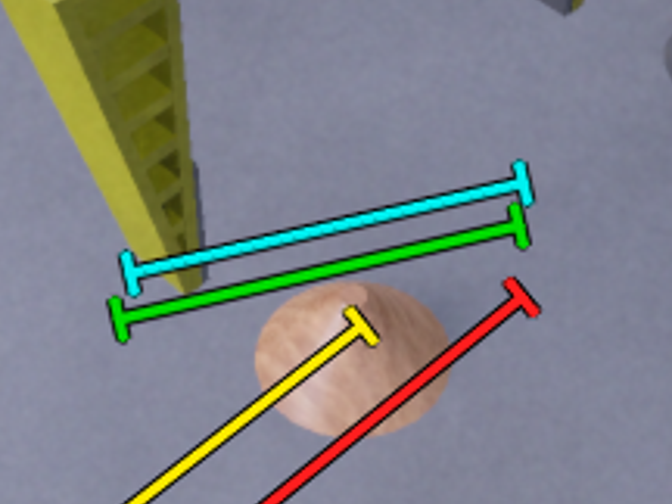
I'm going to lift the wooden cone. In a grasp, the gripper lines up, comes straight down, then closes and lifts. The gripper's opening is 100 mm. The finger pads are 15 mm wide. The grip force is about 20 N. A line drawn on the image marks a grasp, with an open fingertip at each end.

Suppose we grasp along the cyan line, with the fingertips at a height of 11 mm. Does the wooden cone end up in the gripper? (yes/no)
no
